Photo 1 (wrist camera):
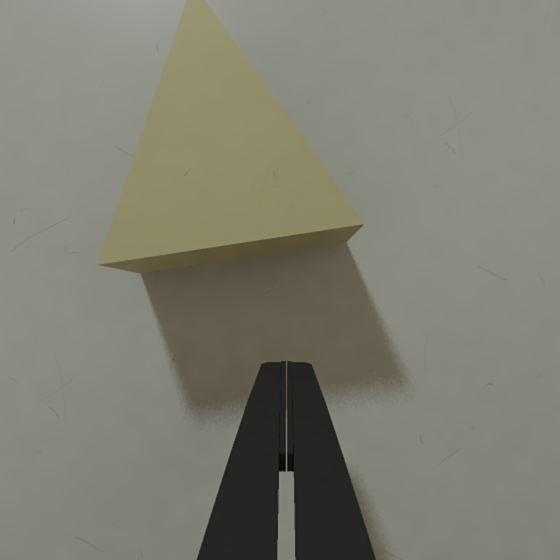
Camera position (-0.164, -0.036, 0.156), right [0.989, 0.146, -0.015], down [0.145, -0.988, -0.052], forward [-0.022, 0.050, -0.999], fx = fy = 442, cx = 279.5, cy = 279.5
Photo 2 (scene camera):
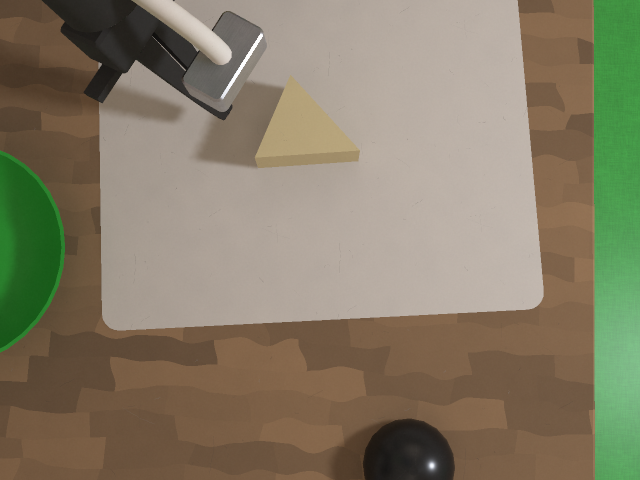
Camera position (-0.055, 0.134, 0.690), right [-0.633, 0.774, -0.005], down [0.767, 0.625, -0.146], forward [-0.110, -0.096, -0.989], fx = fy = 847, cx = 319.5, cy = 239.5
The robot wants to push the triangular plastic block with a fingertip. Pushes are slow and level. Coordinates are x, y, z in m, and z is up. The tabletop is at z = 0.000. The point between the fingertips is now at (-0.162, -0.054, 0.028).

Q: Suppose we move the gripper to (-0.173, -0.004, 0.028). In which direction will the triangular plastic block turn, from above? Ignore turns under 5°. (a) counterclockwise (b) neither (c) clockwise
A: a
